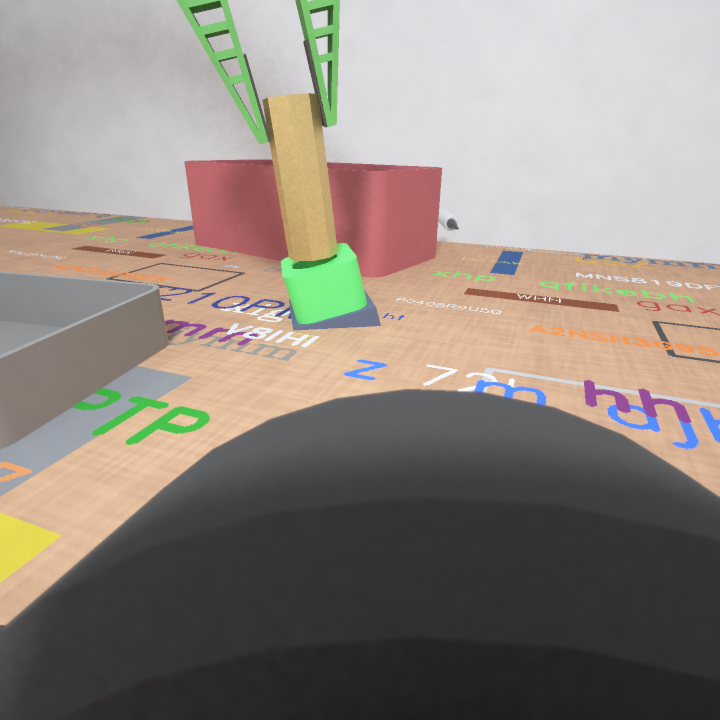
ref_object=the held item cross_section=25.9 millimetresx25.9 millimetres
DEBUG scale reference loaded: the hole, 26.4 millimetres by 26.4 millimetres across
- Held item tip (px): x=313, y=255
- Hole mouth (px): x=314, y=260
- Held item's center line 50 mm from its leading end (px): x=299, y=160
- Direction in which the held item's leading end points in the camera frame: [0.10, 0.89, 0.44]
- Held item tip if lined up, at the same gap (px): x=312, y=253
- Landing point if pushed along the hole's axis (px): x=315, y=262
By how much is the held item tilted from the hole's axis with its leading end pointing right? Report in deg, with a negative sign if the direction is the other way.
-7
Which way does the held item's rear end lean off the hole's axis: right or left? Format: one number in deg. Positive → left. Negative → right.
-7
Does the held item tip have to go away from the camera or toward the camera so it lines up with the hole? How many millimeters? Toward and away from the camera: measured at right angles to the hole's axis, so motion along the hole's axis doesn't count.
Hard to tell from this view: somewhere between 2 mm away and 13 mm away. A closer look or another angle would help.
